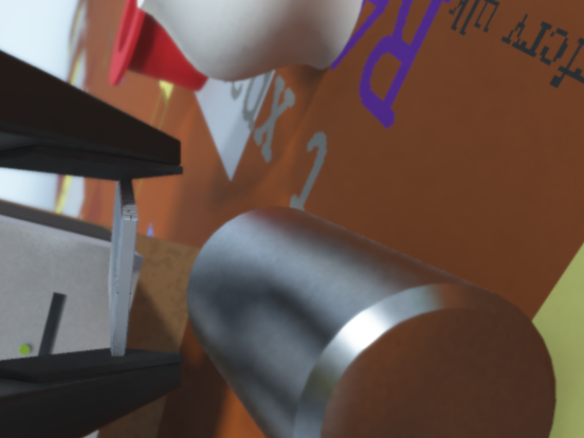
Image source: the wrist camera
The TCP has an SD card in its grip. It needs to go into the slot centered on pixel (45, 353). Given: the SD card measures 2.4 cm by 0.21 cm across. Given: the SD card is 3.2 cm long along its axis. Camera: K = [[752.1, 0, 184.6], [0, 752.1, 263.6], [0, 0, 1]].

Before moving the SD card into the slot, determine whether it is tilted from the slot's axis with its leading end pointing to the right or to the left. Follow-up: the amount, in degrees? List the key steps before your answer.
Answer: Leading end at (118, 223)
30 mm back along its center line: (123, 287)
If it were straight, that would be at (147, 238)
The difference has a component of 22.6 px to the left
At about 6.42 px/mm, that's 22.6 / 6.42 = 3.5 mm
Its tail end leans asin(3.5 / 30) = 7° that way, so its leading end points to the right
Answer: 7 degrees right

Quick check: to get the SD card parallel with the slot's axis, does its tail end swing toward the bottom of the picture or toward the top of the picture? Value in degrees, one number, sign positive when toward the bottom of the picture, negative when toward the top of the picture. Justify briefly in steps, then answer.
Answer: Leading end at (118, 223)
30 mm back along its center line: (123, 287)
If it were straight, that would be at (147, 238)
The difference has a component of 49.7 px toward the bottom of the picture
At about 6.44 px/mm, that's 49.7 / 6.44 = 7.7 mm
Its tail end leans asin(7.7 / 30) = 15° that way, so its leading end points toward the top of the picture
Answer: -15

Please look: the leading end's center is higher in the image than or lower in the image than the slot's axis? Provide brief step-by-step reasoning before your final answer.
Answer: Leading end at (118, 223), slot at (45, 353)
Gap along the axis ≈ 4.6 mm
Pushed straight in, it lands at (114, 221)
Its miss has a component of 129.5 px toward the top of the picture
Scale that way ≈ 5.0 px/mm
Offset = 129.5 / 5.0 = 25.9 mm
Answer: Higher

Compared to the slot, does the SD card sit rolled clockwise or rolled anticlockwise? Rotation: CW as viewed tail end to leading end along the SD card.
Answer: Anticlockwise
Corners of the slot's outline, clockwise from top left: (53, 291), (67, 295), (37, 414), (23, 411)
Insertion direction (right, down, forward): [-0.23, -0.13, 0.96]
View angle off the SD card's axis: 20 degrees
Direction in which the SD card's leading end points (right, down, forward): [-0.11, -0.38, 0.92]
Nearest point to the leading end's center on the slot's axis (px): (46, 359)
